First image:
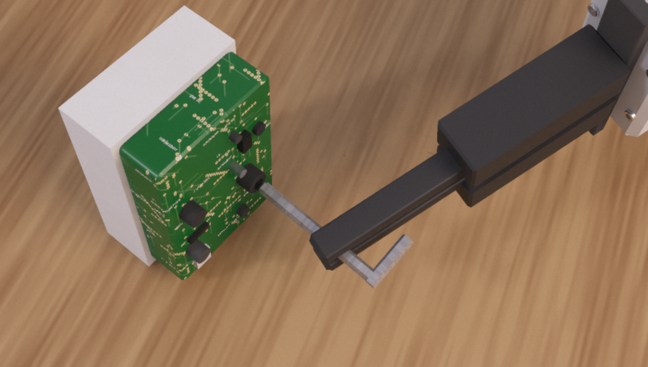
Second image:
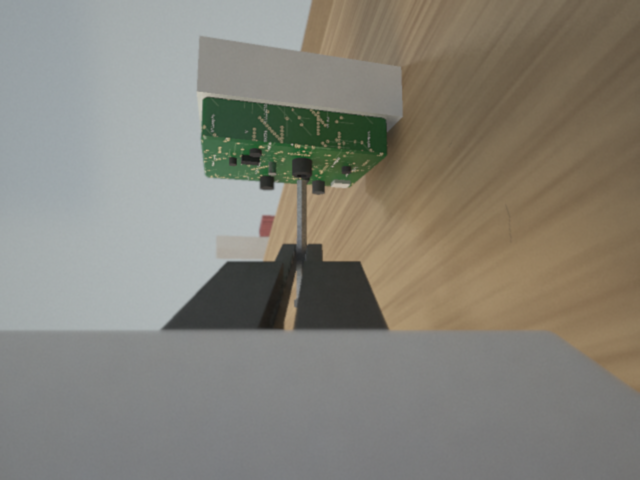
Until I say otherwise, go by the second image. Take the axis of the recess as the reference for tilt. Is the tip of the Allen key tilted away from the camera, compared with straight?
No
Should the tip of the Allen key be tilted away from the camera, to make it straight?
Yes
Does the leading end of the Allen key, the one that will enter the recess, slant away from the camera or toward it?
toward
